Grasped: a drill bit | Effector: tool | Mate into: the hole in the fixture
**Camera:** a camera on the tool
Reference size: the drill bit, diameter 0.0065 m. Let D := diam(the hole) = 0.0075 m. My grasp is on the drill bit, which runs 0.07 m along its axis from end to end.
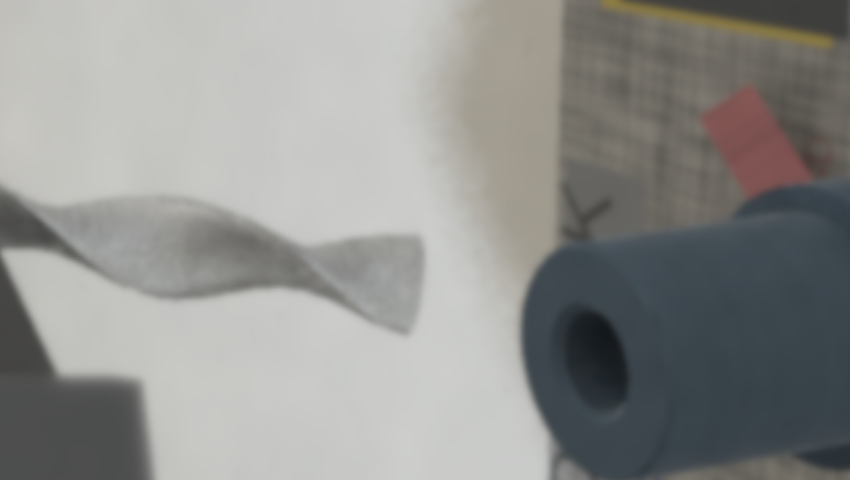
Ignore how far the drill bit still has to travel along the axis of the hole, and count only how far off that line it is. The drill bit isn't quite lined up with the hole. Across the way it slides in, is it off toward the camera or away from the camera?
toward
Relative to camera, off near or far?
Near
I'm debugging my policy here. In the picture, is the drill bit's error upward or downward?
Upward
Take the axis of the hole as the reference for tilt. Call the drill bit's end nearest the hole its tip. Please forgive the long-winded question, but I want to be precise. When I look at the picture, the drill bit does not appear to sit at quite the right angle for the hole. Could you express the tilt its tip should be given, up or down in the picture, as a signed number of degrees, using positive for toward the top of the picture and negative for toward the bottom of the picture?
+17°
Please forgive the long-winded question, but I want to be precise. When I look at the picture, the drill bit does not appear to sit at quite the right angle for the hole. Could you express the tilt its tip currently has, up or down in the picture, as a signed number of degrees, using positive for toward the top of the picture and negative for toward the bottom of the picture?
-17°
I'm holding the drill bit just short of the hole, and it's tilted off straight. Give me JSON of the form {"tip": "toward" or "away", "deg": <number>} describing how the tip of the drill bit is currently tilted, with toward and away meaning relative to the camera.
{"tip": "toward", "deg": 5}
